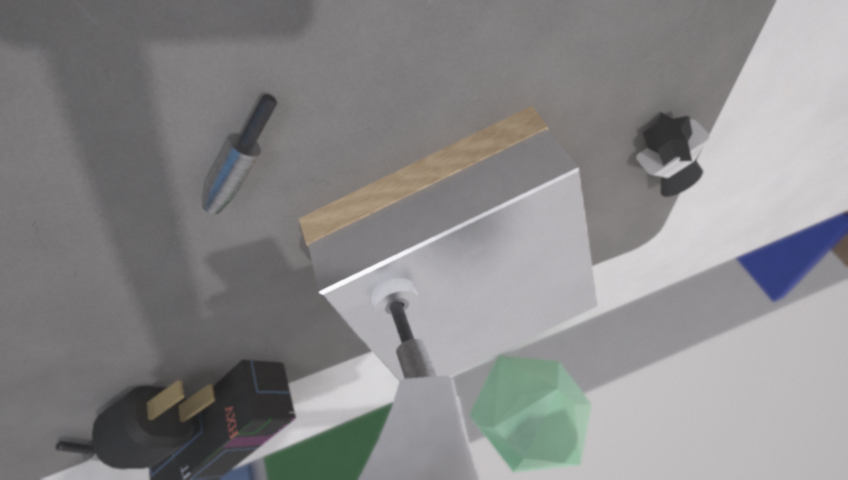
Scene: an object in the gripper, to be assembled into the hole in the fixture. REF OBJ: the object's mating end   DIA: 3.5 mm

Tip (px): [395, 305]
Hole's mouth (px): [397, 306]
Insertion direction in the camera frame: [-0.31, -0.68, 0.66]
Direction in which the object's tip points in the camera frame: [-0.31, -0.68, 0.66]

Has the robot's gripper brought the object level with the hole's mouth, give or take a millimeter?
Yes
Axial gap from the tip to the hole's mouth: 0 mm
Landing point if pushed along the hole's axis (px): [395, 304]
